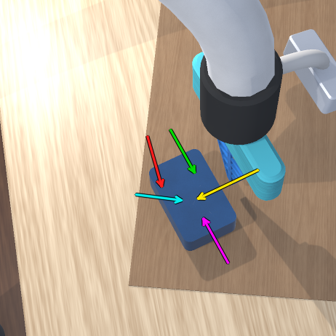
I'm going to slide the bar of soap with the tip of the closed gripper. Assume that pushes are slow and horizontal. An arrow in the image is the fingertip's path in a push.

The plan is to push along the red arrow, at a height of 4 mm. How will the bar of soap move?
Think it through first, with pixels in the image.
The push goes from (147, 136) to (161, 186).
In the image, it goes mostly down.
The center of mass is at (192, 199).
The push's line passes left of the center of mass.
Pushing down, left of the center of mass, turns it counterclockwise.
Answer: It slides, and turns counterclockwise by about 15° (seen from above).
